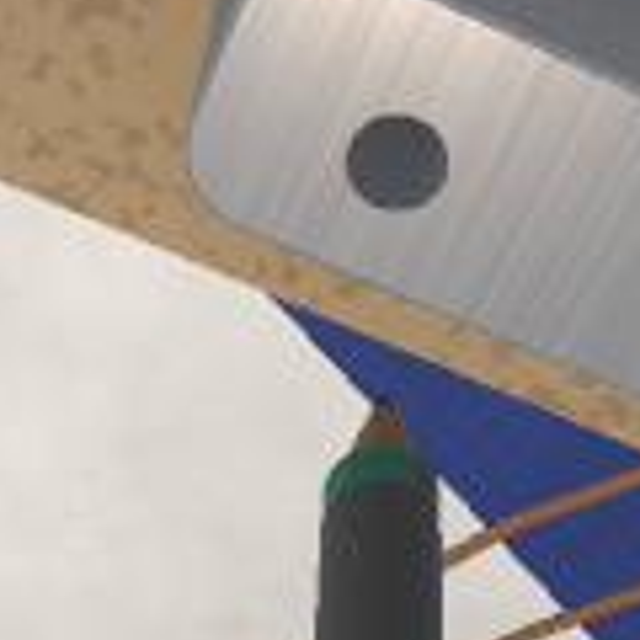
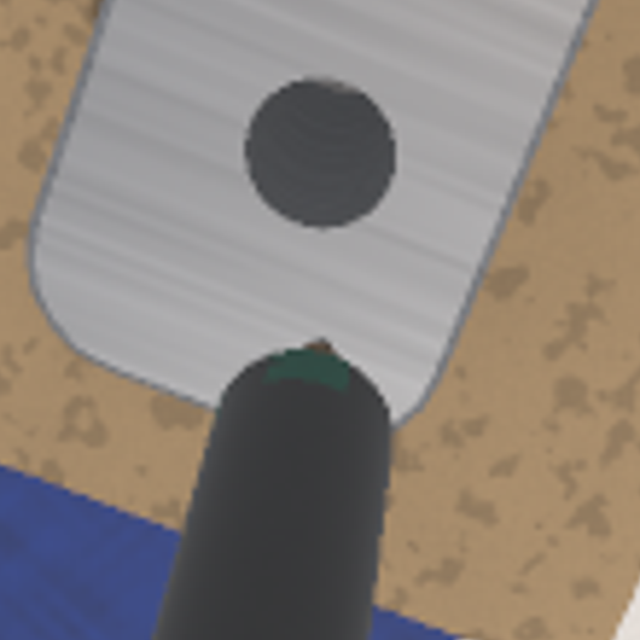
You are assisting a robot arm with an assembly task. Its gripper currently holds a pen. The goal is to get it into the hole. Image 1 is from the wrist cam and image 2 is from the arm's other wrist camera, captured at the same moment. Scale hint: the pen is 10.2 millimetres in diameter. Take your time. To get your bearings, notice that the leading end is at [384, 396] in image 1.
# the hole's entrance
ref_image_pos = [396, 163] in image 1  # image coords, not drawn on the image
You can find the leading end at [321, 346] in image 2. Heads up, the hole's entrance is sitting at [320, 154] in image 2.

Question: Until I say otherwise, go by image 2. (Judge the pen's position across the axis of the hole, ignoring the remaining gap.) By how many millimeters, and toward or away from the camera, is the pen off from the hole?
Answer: 0.9 mm toward the camera.

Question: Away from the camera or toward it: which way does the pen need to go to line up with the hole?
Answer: away

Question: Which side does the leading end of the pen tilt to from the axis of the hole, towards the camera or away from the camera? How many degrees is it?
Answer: Away, 1 degree

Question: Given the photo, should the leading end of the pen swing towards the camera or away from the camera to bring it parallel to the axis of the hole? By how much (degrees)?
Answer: Towards, 1 degree

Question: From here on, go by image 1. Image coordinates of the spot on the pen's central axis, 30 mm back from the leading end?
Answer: [379, 587]

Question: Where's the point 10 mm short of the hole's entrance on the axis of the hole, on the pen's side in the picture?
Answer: [394, 206]

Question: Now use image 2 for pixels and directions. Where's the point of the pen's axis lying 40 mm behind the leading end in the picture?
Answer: [271, 596]

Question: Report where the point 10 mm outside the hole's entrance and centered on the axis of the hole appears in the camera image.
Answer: [311, 193]

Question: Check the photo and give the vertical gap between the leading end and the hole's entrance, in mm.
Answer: 43.1 mm

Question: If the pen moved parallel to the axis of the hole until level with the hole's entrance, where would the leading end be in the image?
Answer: [359, 151]

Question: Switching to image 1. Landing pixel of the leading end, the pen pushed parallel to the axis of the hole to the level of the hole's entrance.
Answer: [398, 188]
